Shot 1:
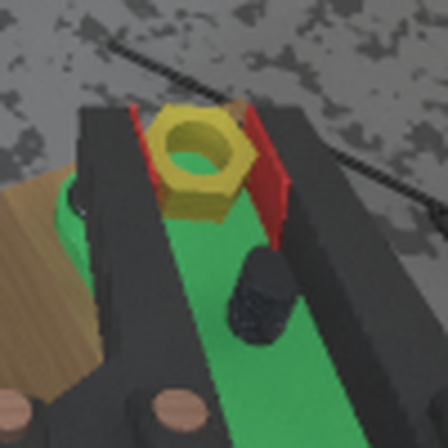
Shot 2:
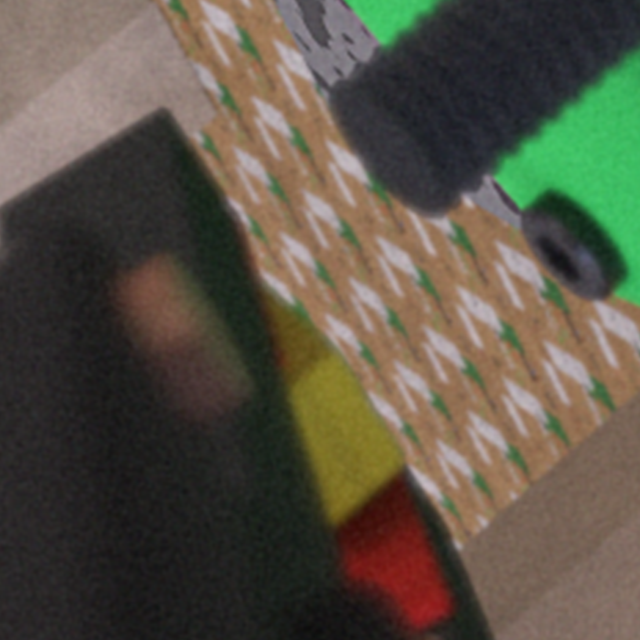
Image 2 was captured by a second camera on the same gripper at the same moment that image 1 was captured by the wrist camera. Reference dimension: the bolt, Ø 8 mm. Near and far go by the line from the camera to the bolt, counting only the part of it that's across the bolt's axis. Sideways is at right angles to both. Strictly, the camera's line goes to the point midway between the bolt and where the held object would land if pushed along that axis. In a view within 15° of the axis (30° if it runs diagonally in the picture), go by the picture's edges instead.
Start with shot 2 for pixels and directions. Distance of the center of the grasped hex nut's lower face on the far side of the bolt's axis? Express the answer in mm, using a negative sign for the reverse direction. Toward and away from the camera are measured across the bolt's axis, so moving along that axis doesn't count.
13.1
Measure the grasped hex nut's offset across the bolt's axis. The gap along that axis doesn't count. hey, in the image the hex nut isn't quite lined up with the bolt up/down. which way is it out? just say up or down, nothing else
down
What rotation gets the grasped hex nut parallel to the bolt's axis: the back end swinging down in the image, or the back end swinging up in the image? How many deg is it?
0°
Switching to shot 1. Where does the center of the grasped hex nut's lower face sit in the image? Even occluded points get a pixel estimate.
[189, 178]
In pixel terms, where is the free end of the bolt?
[275, 269]
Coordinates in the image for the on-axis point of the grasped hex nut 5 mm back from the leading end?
[195, 156]
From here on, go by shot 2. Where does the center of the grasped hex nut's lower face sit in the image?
[306, 362]
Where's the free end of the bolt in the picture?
[383, 154]
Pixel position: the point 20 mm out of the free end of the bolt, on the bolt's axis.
[45, 438]
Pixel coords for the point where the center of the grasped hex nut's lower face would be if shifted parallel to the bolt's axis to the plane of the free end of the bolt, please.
[395, 286]
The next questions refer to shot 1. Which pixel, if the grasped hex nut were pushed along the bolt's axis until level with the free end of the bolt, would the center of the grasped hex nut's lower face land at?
[181, 204]
